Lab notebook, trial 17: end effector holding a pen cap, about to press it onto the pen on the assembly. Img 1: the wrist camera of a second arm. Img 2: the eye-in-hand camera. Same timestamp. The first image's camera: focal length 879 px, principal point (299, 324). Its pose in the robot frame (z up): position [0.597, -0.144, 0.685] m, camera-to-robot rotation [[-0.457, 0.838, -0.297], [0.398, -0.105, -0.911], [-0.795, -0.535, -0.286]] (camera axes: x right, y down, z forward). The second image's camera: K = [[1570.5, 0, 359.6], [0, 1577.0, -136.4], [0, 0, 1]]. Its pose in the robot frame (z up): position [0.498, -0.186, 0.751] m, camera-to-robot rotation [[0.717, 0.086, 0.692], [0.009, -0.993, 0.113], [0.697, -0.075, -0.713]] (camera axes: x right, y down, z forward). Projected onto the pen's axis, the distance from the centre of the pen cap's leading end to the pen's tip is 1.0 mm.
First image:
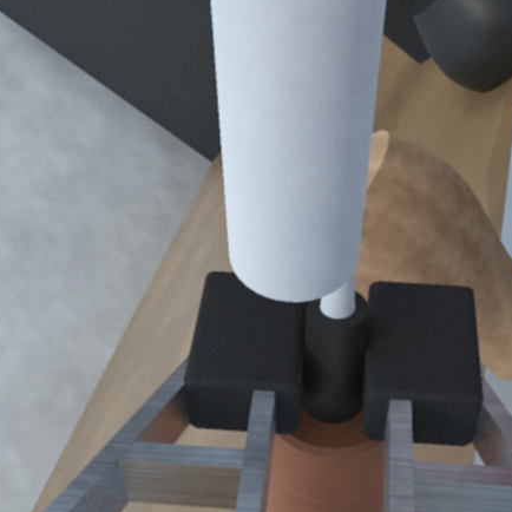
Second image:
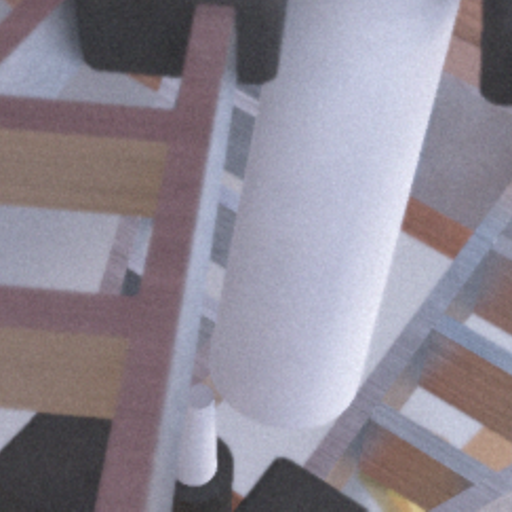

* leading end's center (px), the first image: (294, 253)
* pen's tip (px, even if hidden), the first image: (342, 232)
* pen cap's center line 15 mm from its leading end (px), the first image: (296, 105)
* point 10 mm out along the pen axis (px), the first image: (348, 129)
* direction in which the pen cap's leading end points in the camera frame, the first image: [-0.02, 0.60, 0.80]
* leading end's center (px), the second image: (283, 370)
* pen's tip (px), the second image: (199, 396)
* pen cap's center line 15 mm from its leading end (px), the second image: (321, 205)
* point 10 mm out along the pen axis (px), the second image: (207, 306)
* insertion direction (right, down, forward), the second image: [-0.11, 0.78, 0.61]
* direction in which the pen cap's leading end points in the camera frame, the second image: [-0.19, 0.86, 0.48]
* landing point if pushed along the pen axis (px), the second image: (282, 378)
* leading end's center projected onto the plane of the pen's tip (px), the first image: (294, 262)
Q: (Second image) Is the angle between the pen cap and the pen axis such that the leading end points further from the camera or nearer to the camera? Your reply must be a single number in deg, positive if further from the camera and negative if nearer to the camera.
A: -9
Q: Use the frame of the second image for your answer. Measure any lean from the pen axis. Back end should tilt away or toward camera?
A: toward
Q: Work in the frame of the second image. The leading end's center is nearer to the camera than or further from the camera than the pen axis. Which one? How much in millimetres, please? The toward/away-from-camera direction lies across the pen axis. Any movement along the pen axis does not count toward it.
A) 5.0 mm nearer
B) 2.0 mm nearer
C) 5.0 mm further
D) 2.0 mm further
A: D
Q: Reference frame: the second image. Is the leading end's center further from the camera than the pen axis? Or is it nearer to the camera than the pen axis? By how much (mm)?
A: 2.0 mm further
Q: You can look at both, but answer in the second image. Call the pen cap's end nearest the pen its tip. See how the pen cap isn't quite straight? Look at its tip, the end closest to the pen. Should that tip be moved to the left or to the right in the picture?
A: Right
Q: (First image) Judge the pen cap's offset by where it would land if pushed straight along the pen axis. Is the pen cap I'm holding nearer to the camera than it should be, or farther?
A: It's nearer than it should be.
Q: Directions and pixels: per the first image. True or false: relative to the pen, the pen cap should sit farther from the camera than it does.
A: True
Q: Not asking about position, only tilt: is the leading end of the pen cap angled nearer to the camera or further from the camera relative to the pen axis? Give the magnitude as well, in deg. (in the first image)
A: 10° further
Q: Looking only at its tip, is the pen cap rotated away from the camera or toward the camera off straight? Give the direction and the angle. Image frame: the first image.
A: Away from the camera, 10°
